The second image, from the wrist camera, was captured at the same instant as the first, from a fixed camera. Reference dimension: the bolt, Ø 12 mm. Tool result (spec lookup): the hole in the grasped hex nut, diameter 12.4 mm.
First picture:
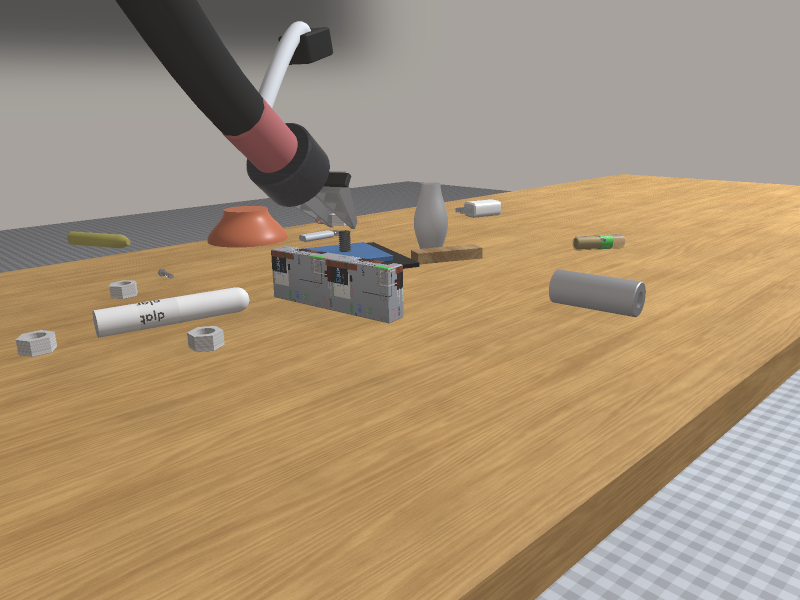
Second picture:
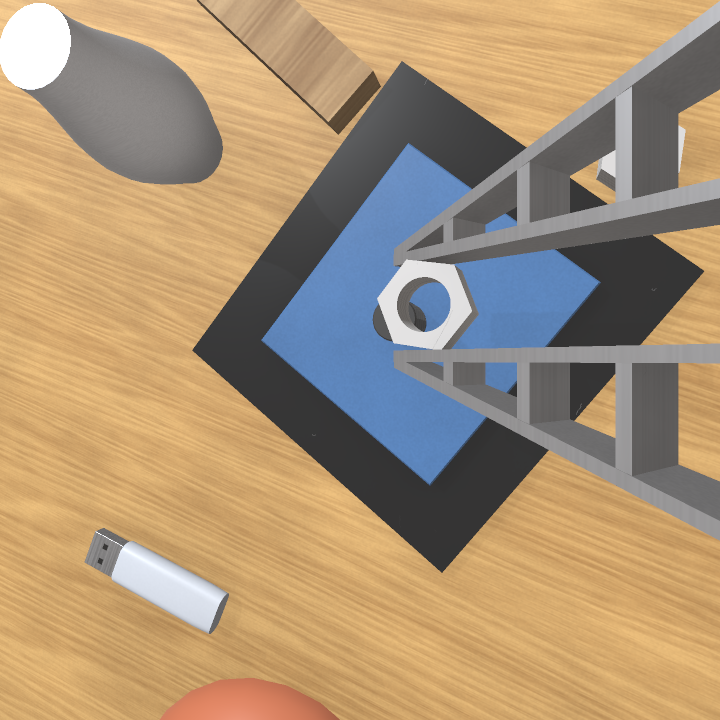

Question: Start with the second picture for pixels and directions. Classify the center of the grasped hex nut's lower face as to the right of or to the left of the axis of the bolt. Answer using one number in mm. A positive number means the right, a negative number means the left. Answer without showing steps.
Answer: 11
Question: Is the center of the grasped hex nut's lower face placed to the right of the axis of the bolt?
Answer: Yes
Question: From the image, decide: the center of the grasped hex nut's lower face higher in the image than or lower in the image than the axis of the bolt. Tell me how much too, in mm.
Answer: 2 mm higher
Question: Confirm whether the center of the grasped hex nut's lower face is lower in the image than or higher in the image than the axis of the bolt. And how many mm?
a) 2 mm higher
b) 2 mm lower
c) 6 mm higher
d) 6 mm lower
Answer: a
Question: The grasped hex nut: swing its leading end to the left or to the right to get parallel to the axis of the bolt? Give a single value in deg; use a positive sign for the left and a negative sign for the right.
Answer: 5.5
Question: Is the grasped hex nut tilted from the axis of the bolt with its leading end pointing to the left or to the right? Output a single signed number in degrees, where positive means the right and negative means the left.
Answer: 5.5
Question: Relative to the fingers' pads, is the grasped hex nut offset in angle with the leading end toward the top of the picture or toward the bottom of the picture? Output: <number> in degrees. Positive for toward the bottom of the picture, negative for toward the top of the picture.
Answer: 0.0
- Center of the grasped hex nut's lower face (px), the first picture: (339, 225)
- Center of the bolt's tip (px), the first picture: (344, 231)
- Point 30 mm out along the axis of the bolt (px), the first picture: (343, 200)
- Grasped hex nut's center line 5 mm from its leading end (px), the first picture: (339, 219)
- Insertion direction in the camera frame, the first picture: [0.02, 0.96, 0.28]
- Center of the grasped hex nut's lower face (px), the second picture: (433, 308)
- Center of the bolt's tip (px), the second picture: (394, 318)
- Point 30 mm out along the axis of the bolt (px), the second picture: (366, 309)
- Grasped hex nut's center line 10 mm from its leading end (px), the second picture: (423, 304)
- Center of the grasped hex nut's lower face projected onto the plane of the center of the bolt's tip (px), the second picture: (437, 310)
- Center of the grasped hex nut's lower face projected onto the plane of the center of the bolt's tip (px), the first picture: (340, 233)
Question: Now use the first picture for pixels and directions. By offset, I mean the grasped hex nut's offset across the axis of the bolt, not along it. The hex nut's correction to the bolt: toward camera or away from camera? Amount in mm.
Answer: Away from camera, 11 mm.
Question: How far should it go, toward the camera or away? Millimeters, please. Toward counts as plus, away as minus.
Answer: -11 mm
